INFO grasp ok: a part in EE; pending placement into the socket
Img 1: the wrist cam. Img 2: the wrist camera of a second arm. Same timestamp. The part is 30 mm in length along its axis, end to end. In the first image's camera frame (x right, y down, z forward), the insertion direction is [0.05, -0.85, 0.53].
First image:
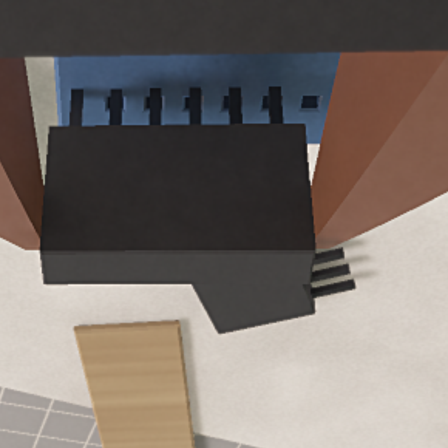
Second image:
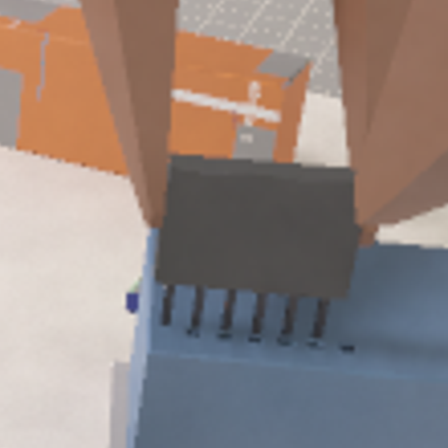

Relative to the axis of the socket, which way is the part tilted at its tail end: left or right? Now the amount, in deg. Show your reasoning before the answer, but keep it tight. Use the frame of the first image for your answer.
Leading end at (175, 92)
20 mm back along its center line: (175, 207)
If it were straight, that would be at (175, 207)
The difference has a component of 0.0 px right
At about 8.33 px/mm, that's 0.0 / 8.33 = 0.0 mm
Its tail end leans asin(0.0 / 20) = 0° that way
Answer: 0 degrees
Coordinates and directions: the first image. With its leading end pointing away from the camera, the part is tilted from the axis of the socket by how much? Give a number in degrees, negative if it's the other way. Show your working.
Leading end at (175, 92)
20 mm back along its center line: (175, 207)
If it were straight, that would be at (175, 207)
The difference has a component of 0.0 px away from the camera
At about 5.69 px/mm, that's 0.0 / 5.69 = 0.0 mm
Its tail end leans asin(0.0 / 20) = 0° that way
Answer: 0
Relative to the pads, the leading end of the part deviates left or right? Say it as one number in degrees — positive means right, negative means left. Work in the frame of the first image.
0
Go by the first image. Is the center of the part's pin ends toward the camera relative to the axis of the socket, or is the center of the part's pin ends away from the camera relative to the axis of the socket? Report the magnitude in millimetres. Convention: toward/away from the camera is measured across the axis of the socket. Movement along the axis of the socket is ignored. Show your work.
The first image: leading end at (175, 92), socket at (212, 104)
The second image: leading end at (240, 330), socket at (270, 340)
Let g be the gap along the axis, d the offset away from the first image's camera, and s the offset to the right in the first image
s ≈ -4.8 mm
In the first image it looks -1.8 mm out along the axis: 0.68 g + 0.73 d + 0.02 s = -1.8
In the second image it looks 0.8 mm out along the axis: 0.88 g - 0.47 d + 0.09 s = 0.8
Solving: g = 0.1 mm, d = -2.4 mm
Answer: toward, 2.4 mm
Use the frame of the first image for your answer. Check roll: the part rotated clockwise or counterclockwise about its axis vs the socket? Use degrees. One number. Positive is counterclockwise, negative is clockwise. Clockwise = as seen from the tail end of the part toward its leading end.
1
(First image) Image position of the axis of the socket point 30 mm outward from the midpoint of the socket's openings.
(217, 283)
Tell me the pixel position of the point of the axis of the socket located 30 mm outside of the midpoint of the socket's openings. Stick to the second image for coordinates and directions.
(301, 174)
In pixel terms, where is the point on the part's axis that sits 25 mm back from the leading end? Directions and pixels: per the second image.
(264, 194)
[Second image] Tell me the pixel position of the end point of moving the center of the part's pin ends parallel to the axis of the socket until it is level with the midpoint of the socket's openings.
(240, 331)
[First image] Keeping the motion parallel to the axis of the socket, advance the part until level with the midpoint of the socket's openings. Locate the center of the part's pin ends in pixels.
(175, 91)
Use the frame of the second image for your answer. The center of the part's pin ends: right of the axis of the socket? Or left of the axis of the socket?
left
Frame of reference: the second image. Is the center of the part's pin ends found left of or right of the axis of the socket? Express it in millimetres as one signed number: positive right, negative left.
-5.1
